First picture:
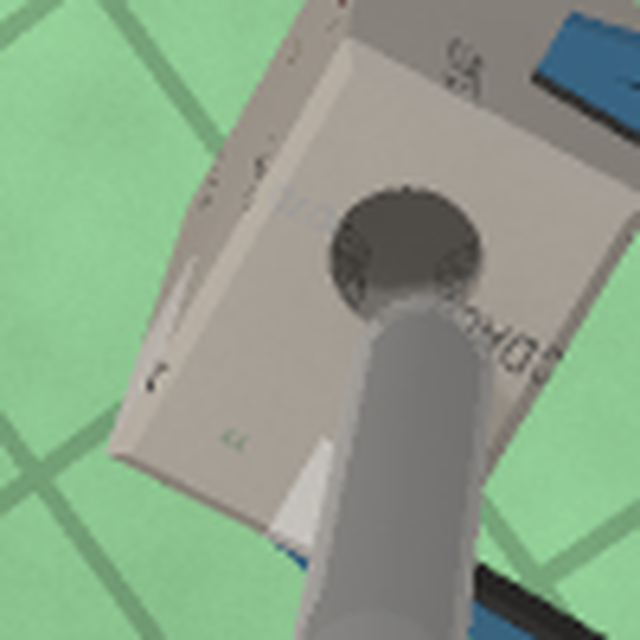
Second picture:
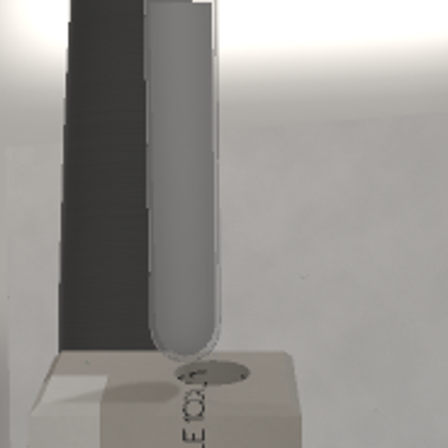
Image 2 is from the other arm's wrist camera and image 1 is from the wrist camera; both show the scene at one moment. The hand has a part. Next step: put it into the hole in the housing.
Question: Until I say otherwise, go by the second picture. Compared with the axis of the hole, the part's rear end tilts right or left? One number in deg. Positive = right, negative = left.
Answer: -1
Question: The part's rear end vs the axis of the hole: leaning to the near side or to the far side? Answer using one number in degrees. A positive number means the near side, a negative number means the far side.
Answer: -1
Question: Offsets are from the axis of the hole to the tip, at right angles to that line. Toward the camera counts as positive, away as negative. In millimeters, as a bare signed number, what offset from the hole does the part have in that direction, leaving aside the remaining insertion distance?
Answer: 3
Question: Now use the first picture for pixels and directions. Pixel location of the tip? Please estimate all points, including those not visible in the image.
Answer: x=428, y=343
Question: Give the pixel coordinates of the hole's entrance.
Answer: x=406, y=260
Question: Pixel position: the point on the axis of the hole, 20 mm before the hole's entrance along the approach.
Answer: x=390, y=385
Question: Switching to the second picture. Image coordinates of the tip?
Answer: x=186, y=360
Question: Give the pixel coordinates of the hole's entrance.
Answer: x=212, y=372
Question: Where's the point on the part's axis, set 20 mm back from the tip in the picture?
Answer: x=183, y=200
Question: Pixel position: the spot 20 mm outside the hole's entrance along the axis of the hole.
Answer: x=211, y=216
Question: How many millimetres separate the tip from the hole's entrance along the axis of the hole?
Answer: 3 mm
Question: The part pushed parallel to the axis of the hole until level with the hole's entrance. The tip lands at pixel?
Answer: x=186, y=381
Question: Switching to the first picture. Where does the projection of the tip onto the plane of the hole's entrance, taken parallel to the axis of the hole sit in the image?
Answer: x=429, y=327
